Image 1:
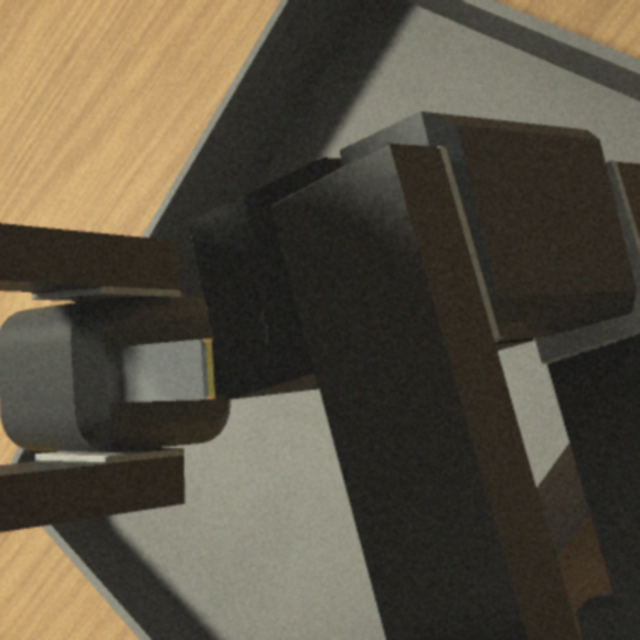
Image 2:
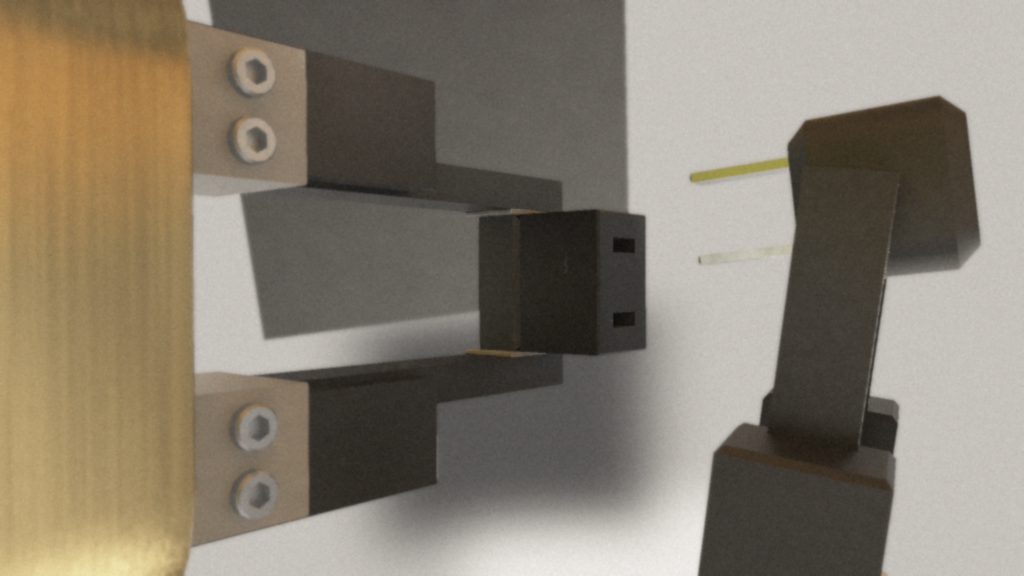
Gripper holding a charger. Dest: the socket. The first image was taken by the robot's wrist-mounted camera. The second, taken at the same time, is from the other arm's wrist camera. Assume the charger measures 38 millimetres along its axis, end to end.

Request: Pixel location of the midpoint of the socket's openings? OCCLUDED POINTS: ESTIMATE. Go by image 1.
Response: (294, 307)

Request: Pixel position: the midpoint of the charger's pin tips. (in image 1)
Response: (255, 366)

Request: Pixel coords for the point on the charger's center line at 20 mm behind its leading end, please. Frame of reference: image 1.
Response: (144, 373)

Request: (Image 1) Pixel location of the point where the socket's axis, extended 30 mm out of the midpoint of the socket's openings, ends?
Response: (96, 379)

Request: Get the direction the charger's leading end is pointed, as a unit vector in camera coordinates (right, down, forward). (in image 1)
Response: [0.57, 0.01, -0.82]

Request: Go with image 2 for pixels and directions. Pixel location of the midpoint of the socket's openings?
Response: (624, 282)

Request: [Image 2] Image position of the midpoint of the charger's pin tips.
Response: (698, 220)

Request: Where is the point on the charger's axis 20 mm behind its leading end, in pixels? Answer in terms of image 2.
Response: (833, 201)

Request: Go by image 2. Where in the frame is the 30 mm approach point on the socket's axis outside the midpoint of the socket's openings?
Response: (799, 281)

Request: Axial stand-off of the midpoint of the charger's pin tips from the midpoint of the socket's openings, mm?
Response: 15 mm

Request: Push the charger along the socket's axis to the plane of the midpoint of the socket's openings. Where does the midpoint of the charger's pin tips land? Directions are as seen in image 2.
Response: (615, 224)

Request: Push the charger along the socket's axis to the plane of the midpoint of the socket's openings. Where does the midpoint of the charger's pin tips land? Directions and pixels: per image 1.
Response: (364, 330)

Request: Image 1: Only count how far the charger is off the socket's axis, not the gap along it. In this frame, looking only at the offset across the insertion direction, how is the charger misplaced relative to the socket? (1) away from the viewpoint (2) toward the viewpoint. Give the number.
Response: 1

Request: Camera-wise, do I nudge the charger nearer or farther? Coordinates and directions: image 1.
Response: nearer

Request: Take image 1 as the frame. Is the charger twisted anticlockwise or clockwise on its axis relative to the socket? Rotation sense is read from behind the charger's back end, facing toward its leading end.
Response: Anticlockwise

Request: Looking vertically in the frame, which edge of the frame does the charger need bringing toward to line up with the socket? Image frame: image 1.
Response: The top edge

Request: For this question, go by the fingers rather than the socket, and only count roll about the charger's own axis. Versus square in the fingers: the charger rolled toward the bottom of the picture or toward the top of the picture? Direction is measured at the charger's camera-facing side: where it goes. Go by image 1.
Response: Down

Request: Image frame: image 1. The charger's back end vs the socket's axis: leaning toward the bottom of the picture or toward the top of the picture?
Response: Up

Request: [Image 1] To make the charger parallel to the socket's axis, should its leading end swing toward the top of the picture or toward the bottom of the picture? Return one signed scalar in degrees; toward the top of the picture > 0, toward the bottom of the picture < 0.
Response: 10

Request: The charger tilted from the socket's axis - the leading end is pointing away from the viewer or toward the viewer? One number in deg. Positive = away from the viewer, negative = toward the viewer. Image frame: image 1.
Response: -8

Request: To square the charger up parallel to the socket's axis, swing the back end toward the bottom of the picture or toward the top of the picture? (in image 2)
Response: Down

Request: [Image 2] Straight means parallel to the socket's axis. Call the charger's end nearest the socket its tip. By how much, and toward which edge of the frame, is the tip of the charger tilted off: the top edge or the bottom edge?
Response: 5° toward the bottom edge

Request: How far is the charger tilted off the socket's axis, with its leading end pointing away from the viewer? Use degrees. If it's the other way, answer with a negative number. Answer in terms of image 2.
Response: -11

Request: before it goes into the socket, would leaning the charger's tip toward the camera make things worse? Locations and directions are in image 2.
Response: yes
